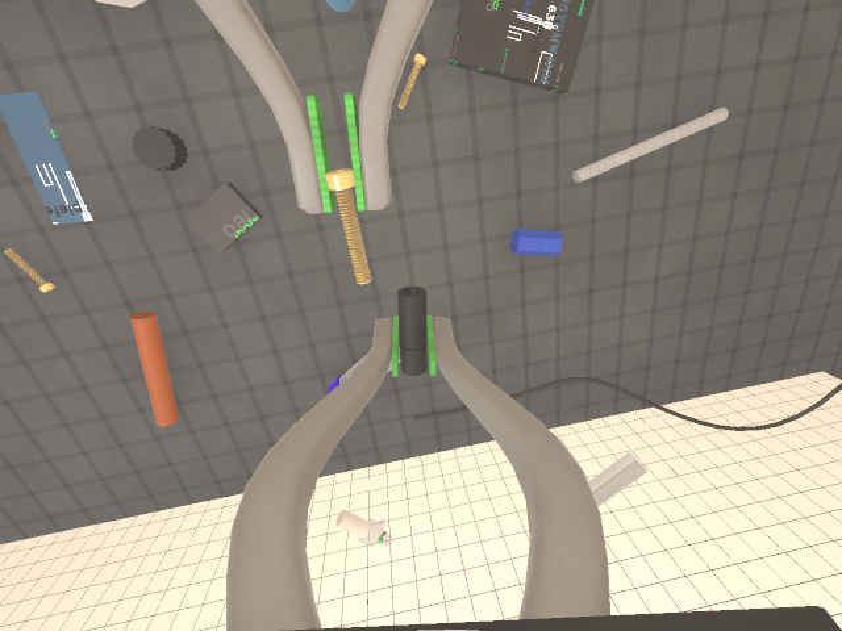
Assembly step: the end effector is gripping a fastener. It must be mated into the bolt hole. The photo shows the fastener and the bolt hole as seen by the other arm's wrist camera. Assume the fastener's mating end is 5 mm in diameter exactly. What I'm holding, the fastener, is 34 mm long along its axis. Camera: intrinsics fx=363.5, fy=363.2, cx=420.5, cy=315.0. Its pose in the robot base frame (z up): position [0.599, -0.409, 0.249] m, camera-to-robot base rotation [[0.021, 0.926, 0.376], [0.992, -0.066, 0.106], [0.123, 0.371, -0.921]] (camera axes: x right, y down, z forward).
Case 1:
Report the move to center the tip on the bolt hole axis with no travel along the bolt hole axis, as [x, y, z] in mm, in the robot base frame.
[-0.8, 16.7, -13.2]
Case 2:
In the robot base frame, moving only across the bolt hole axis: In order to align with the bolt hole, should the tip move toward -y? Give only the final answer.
No
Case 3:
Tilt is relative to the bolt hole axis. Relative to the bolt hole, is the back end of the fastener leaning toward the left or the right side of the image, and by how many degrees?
Toward the left side, 7 degrees
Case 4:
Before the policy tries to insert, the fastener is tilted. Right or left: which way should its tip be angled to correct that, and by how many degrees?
Left, 7 degrees
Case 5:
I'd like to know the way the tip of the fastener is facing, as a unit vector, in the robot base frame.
[0.98, 0.12, -0.13]
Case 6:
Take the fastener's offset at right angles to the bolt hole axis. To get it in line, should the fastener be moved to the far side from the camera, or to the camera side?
To the far side from the camera, 14 mm.
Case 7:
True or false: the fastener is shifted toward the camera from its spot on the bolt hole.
True
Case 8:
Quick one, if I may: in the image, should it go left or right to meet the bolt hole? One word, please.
right
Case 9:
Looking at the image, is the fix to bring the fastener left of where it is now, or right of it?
The fix is to bring it right.
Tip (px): (364, 281)
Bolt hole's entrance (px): (411, 291)
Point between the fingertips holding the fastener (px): (346, 210)
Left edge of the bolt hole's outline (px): (403, 291)
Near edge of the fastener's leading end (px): (364, 284)
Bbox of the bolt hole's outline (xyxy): [403, 288, 420, 294]
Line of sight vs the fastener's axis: 66 degrees
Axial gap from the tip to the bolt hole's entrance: 10 mm
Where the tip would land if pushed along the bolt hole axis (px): (366, 308)
